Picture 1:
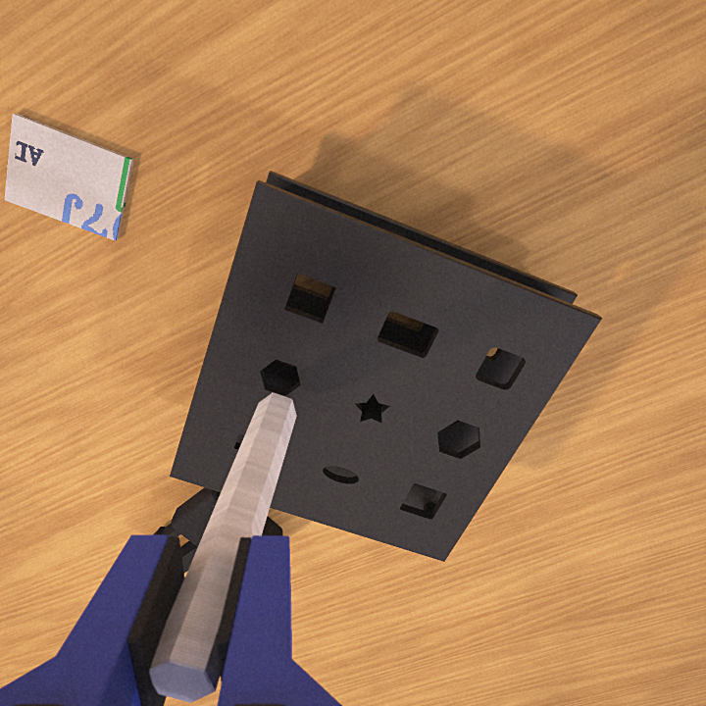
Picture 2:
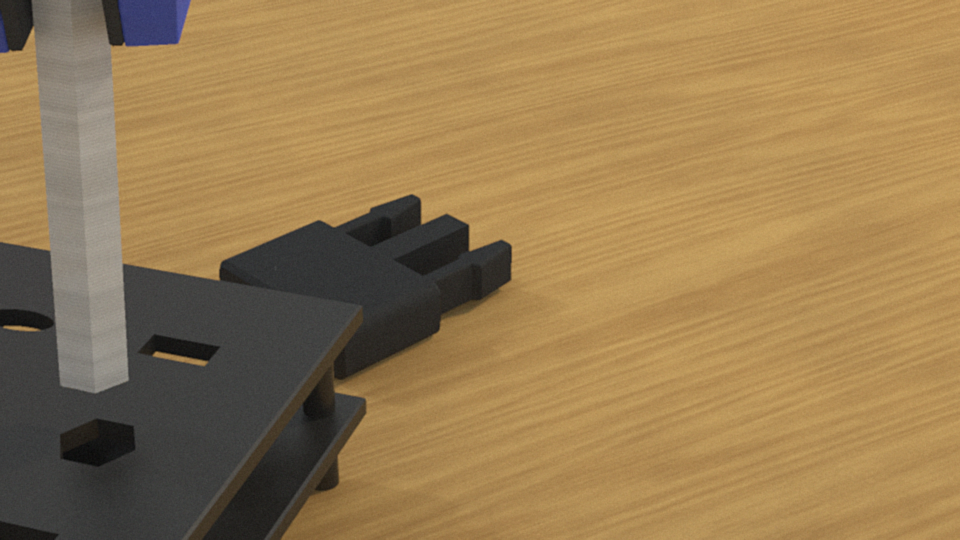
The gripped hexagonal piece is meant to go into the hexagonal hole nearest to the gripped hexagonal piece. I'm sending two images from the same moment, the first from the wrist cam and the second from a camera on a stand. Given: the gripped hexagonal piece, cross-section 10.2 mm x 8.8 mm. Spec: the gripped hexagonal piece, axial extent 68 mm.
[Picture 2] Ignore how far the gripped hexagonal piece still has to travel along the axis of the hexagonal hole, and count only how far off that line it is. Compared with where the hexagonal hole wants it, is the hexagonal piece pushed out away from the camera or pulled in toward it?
Pushed out
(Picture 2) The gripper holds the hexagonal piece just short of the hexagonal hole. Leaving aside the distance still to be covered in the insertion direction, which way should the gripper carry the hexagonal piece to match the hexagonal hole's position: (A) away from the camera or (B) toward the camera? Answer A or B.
B
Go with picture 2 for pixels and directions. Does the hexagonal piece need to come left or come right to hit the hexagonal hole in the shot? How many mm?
Left, 0.7 mm
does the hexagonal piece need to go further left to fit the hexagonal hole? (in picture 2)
yes
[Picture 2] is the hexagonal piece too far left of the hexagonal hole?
no
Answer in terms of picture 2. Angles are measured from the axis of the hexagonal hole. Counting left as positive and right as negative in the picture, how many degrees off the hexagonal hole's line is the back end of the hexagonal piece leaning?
-3°
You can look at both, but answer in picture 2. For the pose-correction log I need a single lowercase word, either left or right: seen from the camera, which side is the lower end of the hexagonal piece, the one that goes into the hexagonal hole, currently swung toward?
left
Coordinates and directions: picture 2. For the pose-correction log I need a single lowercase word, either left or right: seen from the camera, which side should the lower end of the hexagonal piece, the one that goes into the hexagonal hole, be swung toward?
right
